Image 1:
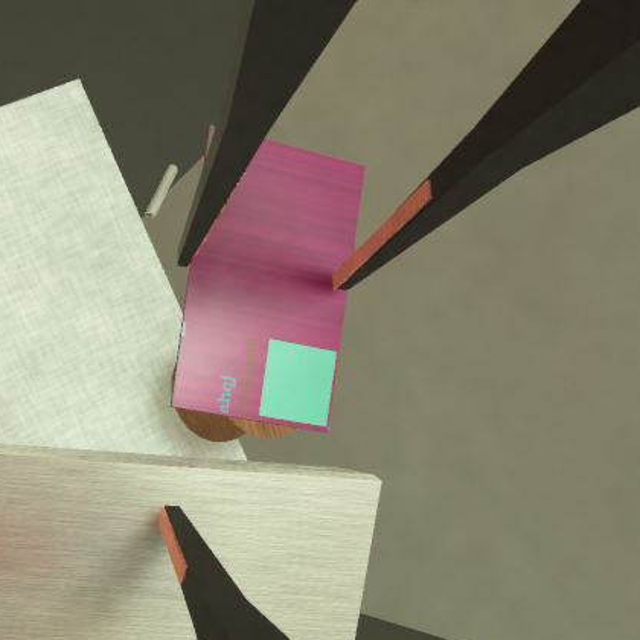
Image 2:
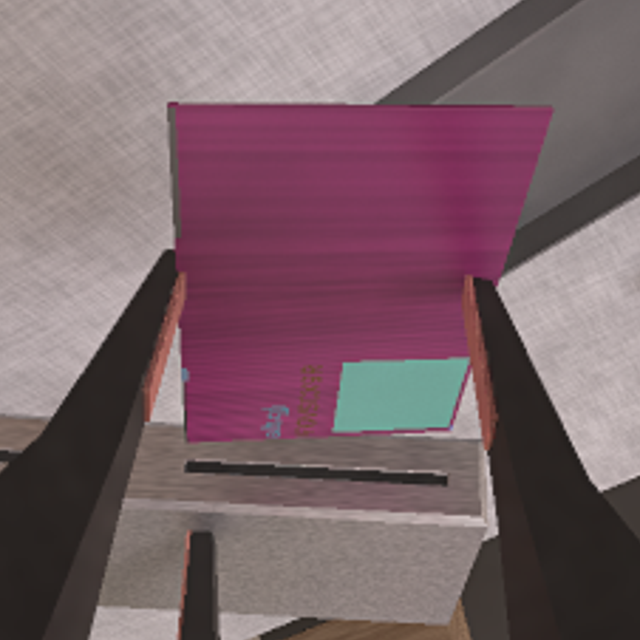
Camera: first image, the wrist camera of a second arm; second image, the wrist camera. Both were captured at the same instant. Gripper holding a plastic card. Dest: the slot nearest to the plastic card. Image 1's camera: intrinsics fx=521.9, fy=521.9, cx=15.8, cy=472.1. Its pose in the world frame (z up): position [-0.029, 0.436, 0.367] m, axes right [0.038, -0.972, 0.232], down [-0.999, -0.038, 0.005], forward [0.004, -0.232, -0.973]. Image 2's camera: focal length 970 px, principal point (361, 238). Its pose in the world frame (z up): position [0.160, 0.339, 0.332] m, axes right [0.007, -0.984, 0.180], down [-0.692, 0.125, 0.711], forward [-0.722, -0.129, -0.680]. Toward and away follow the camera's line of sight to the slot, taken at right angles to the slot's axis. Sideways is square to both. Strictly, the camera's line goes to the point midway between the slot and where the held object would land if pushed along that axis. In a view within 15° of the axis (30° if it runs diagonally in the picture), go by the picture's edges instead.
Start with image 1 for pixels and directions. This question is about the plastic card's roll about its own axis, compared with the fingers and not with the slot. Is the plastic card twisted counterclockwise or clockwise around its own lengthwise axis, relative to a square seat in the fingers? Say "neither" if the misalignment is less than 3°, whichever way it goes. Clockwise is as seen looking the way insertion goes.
counterclockwise
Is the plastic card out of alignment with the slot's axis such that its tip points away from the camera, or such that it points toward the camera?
toward
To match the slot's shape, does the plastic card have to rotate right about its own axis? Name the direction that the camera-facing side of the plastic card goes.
no
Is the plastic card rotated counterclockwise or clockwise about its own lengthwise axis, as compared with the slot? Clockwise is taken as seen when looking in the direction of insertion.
counterclockwise
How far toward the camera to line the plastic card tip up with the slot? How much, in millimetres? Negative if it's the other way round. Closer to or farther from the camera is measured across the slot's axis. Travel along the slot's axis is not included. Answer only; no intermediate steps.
+2.6
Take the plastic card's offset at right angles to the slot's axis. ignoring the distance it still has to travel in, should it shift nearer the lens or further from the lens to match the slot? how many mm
nearer the lens, 2.6 mm
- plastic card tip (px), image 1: (250, 420)
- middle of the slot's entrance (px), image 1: (246, 463)
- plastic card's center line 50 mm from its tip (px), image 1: (273, 261)
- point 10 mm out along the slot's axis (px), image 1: (250, 431)
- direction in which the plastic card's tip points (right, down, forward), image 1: [-0.14, 0.99, 0.01]
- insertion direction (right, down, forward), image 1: [-0.07, 0.99, 0.14]
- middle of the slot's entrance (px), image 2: (316, 472)
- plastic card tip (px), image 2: (320, 435)
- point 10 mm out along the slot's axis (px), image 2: (316, 453)
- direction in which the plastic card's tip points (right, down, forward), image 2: [-0.10, 0.68, 0.73]
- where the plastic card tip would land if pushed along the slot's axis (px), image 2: (320, 461)
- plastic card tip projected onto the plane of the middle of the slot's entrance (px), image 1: (245, 462)
